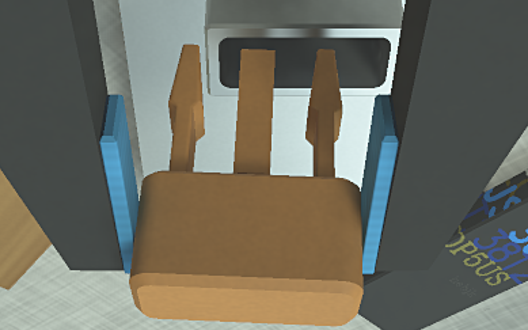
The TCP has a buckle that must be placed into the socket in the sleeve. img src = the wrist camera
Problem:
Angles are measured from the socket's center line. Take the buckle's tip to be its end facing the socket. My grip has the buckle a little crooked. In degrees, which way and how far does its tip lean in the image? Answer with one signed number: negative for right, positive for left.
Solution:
-3°

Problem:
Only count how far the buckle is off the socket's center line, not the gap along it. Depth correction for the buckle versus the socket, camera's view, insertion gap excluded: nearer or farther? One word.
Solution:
farther

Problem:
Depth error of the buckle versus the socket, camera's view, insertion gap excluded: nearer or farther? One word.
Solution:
nearer

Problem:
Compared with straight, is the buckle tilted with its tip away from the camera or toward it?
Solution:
It's tilted with its tip toward the camera.

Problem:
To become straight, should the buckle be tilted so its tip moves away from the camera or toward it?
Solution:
It should be tilted so its tip moves away from the camera.

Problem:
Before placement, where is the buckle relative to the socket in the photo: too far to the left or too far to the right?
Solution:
It's too far to the left.
